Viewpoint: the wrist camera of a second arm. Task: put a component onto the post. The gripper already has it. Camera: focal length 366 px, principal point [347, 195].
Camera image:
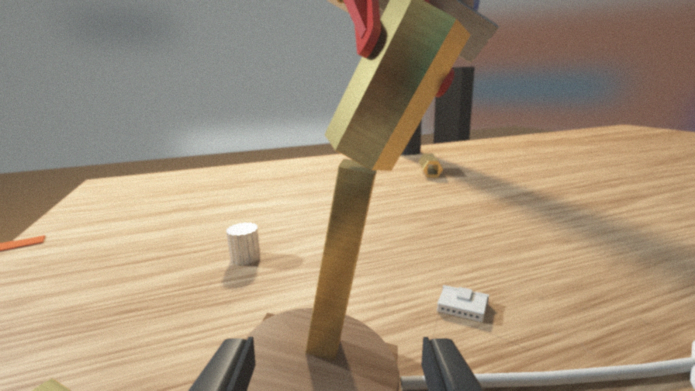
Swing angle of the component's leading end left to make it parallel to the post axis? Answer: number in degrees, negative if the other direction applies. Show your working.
Leading end at [357, 153]
30 mm back along its center line: [402, 68]
If it were straight, that would be at [376, 59]
The difference has a component of 28.0 px right
At about 3.26 px/mm, that's 28.0 / 3.26 = 8.6 mm
Its back end leans asin(8.6 / 30) = 17° that way, so its leading end points left
Answer: -17
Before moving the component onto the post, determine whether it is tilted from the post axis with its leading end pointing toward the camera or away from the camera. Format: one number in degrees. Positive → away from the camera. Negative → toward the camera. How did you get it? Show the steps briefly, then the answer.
If it were straight, the component would be seen about 77° from end-on
It's seen about 76° from end-on
Its back end leans 77 - 76 = 1° toward the camera, so its leading end points away from the camera
Answer: 1
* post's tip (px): [358, 166]
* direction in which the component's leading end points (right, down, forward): [-0.45, 0.82, 0.34]
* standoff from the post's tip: 4.7 mm
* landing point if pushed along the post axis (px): [355, 166]
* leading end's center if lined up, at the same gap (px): [361, 152]
